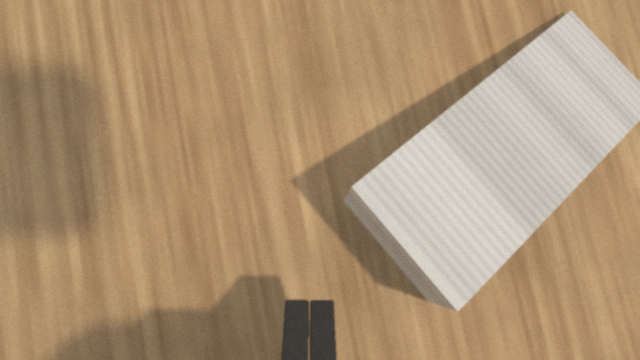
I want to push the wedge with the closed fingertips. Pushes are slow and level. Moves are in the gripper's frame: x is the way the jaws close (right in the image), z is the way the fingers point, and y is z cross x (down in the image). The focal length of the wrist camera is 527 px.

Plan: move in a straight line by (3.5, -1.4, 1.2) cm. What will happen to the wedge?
It slides, and turns counterclockwise by about 10° (seen from above).

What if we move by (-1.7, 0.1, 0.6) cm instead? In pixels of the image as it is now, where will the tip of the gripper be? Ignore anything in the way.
(240, 304)

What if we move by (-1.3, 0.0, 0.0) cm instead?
(253, 321)

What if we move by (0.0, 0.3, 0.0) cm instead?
(309, 330)
